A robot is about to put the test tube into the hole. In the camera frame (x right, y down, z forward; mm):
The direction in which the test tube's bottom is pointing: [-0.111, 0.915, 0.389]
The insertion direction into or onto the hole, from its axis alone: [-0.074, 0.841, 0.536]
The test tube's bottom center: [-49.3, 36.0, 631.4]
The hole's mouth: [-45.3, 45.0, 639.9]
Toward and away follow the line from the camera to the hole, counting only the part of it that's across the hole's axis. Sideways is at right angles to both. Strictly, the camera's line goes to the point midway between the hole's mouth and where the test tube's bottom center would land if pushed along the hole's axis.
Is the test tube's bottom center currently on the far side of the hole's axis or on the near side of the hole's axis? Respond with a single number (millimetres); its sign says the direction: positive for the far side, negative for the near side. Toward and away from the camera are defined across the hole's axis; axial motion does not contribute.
-2.2
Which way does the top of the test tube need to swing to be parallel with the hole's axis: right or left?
left
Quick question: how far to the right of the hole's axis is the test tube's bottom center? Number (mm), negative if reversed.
-5.0
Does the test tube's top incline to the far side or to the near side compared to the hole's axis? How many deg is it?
9 degrees to the far side
